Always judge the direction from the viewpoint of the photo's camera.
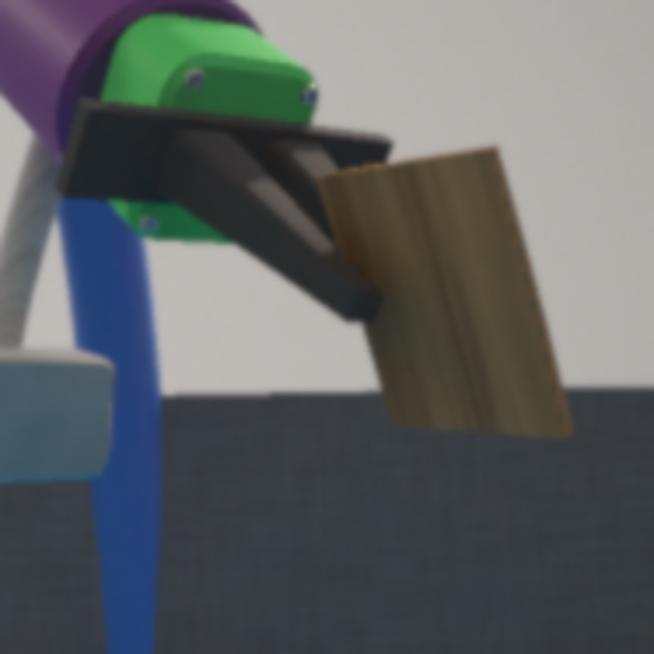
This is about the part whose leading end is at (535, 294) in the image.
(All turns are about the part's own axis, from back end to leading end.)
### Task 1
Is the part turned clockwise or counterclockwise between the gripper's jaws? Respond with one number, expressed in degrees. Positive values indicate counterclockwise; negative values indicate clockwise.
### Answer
22
